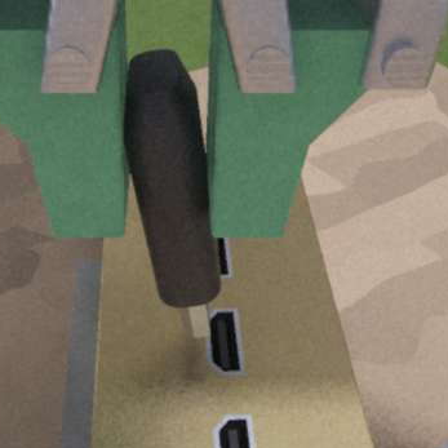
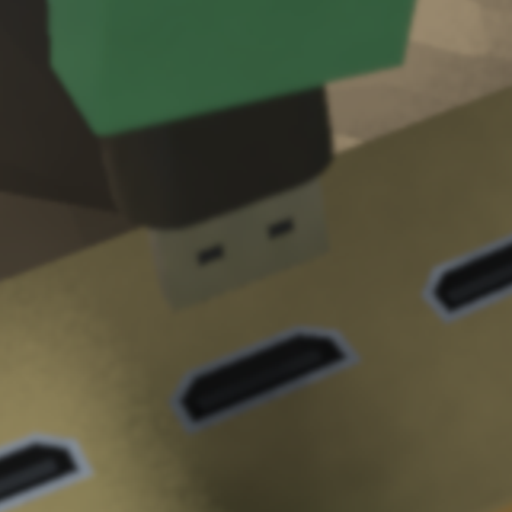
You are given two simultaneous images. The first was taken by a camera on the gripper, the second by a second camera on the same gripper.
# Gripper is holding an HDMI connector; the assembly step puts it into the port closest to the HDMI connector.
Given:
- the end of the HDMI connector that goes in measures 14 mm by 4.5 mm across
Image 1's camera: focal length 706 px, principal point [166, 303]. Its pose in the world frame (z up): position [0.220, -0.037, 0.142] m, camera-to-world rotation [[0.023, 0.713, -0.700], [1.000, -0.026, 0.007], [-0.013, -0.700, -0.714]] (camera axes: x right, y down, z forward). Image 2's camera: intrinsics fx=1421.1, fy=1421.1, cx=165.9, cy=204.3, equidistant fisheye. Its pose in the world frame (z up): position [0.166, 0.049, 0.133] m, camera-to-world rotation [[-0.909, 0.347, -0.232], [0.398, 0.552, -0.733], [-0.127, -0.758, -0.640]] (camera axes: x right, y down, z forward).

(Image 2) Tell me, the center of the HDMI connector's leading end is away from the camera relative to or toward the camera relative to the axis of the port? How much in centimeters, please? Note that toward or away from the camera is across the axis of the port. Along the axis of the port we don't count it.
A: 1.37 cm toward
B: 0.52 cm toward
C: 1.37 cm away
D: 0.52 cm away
D

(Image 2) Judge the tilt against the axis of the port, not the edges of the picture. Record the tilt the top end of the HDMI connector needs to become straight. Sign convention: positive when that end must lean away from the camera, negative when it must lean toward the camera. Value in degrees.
-8°

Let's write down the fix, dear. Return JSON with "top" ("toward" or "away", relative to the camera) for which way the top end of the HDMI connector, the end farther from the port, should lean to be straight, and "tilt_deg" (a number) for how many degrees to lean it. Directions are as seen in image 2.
{"top": "toward", "tilt_deg": 8}
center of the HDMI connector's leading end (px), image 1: [196, 308]
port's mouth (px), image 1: [223, 340]
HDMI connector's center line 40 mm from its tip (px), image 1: [158, 102]
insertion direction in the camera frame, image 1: [0.01, 0.70, 0.71]
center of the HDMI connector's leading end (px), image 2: [242, 270]
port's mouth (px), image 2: [259, 373]
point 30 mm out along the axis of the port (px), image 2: [222, 77]
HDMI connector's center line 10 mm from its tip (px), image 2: [223, 168]
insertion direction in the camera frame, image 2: [0.13, 0.76, 0.64]
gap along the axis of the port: 0.69 cm
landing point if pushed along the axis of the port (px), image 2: [250, 329]
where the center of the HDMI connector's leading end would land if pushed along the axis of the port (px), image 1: [195, 334]

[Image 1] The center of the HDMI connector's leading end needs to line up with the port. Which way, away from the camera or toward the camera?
toward

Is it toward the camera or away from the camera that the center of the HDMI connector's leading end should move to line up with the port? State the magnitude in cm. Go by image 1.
toward, 0.11 cm

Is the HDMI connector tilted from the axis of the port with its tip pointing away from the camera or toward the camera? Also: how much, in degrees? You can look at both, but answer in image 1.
away, 1°

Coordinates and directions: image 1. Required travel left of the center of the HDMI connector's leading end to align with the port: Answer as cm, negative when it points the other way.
-0.51
